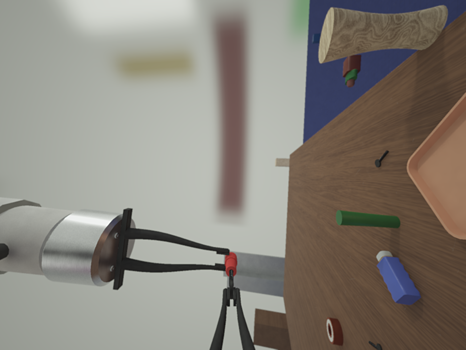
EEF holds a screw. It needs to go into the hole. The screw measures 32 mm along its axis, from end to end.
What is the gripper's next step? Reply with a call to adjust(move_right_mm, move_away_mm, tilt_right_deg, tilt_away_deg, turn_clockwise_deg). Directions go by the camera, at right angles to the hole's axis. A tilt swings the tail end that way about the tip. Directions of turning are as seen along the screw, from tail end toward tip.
adjust(0.0, 0.0, 0, 0, 0)
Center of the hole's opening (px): [231, 271]
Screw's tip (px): [231, 271]
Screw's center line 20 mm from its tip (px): [231, 284]
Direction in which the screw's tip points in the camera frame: [-0.02, 0.00, 1.00]
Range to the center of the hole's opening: 19.7 cm
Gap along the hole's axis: 0.1 mm
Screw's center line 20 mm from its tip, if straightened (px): [231, 284]
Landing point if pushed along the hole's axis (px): [231, 271]
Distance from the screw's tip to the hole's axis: 0.0 mm
